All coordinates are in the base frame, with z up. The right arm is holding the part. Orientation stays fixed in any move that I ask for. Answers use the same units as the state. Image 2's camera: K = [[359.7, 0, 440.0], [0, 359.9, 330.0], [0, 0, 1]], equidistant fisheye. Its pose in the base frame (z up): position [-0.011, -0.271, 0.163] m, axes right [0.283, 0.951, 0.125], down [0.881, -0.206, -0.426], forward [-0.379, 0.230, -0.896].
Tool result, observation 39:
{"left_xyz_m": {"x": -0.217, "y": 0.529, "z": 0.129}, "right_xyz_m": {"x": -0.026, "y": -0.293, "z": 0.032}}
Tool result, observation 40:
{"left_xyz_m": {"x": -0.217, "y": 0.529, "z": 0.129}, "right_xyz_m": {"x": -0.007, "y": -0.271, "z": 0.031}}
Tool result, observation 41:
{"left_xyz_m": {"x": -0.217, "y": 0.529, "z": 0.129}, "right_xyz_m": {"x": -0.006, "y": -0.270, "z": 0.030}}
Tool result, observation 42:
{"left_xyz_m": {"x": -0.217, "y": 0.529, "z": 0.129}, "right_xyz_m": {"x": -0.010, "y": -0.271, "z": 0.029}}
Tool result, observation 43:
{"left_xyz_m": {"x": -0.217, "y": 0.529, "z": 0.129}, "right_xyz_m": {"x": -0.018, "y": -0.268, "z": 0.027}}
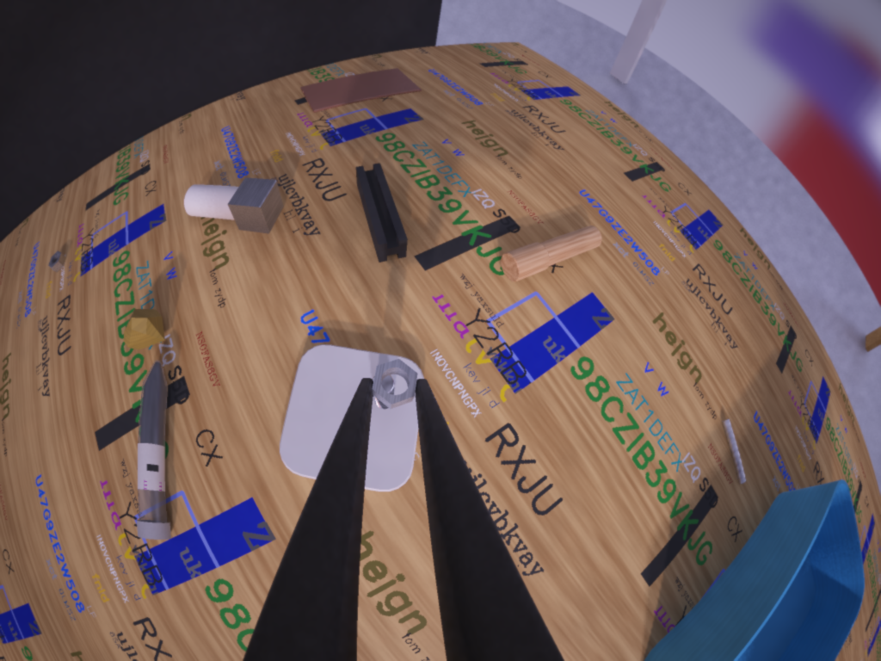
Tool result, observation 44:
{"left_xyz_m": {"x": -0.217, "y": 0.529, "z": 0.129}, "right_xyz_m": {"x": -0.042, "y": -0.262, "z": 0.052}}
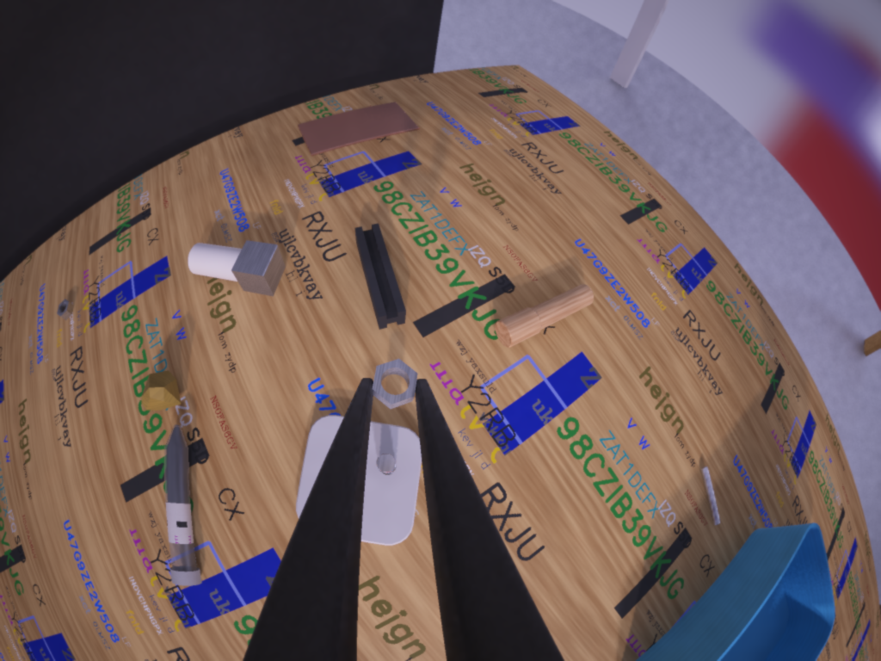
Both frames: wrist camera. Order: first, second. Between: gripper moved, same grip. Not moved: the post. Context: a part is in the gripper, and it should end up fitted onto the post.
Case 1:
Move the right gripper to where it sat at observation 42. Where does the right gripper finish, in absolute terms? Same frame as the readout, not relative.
{"x": -0.010, "y": -0.271, "z": 0.029}
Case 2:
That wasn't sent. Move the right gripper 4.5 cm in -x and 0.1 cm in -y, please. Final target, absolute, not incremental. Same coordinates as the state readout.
{"x": -0.087, "y": -0.263, "z": 0.052}
